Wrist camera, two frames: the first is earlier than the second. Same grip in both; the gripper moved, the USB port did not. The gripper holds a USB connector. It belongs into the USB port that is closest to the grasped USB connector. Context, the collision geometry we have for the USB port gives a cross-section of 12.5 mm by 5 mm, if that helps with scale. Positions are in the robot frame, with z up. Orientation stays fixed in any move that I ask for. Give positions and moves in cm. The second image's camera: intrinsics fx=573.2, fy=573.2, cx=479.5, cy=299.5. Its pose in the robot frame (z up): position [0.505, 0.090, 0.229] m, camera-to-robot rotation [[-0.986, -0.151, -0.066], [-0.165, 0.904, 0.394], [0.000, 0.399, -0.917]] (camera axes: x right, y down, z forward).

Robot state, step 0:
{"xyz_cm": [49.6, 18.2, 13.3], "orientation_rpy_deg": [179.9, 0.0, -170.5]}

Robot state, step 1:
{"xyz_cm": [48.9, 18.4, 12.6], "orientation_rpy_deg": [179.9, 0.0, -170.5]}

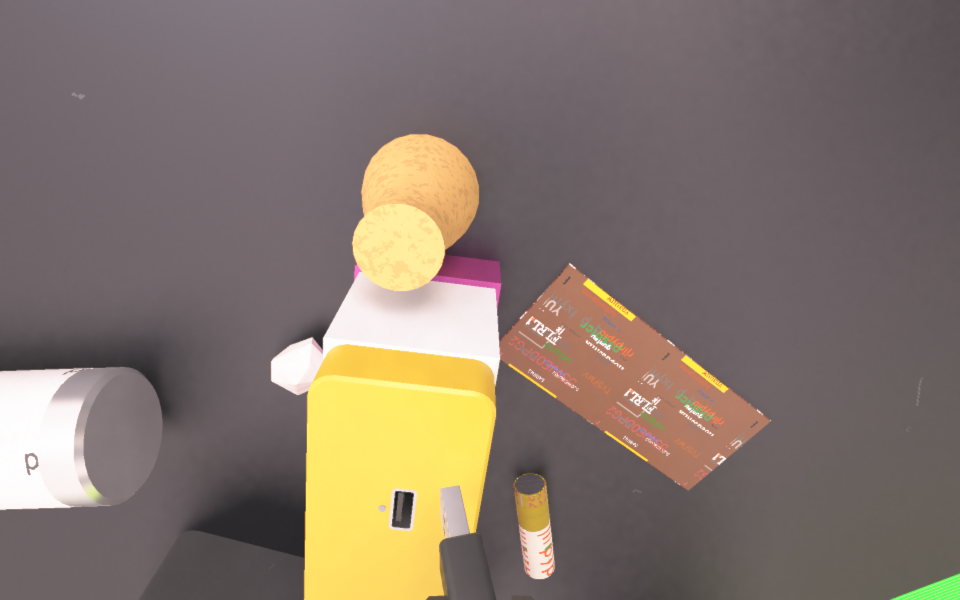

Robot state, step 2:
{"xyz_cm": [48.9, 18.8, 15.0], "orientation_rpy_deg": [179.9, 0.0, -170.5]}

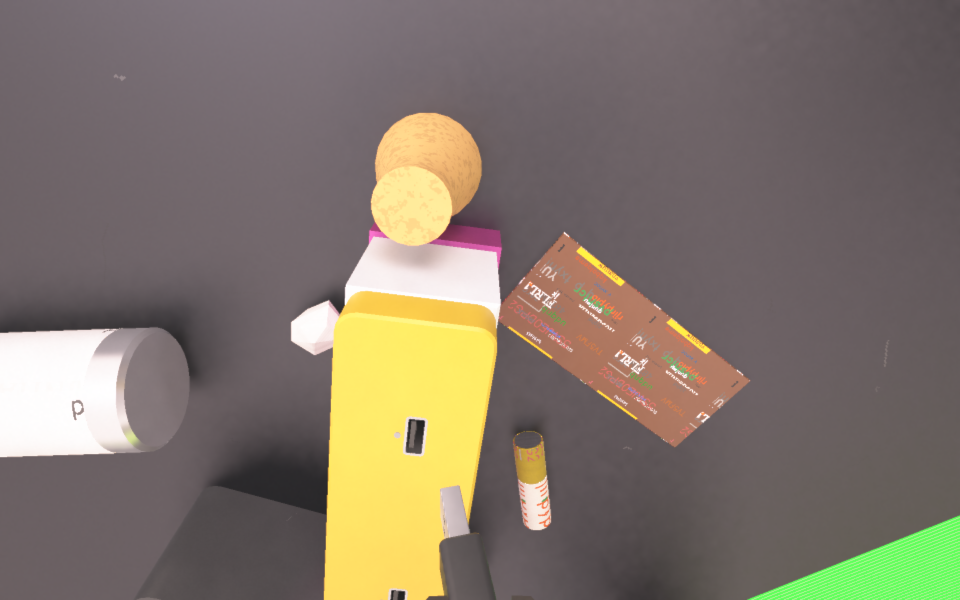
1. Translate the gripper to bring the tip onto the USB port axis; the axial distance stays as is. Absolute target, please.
[49.9, 20.1, 15.0]
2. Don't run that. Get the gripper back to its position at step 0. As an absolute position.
[49.6, 18.2, 13.3]
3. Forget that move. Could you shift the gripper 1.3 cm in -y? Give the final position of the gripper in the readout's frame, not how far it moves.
[48.9, 17.5, 15.0]
